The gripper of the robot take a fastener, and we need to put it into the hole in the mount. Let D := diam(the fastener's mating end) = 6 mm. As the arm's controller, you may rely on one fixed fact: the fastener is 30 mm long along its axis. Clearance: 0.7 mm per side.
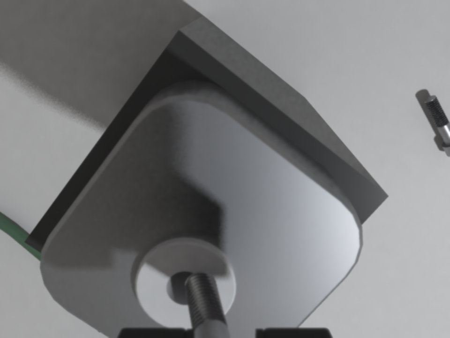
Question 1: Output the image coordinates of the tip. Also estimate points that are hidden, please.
(200, 283)

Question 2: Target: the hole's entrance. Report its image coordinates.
(185, 288)

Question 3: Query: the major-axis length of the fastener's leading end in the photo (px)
31 px

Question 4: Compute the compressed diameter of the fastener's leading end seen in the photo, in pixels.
25 px

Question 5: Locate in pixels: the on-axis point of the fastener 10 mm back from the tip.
(207, 318)

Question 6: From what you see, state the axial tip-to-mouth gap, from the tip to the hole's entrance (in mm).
1.8 mm

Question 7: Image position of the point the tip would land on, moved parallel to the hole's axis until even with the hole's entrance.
(200, 279)

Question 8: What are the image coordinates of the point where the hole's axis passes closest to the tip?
(184, 293)

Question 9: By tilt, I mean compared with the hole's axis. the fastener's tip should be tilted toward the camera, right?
no

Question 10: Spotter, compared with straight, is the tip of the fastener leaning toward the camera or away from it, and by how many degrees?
Toward the camera, 4.4°

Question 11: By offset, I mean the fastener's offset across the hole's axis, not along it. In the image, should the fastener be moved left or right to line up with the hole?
Left

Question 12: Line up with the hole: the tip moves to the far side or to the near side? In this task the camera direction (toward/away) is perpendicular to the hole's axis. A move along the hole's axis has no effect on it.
far side

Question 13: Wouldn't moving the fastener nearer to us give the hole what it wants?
No
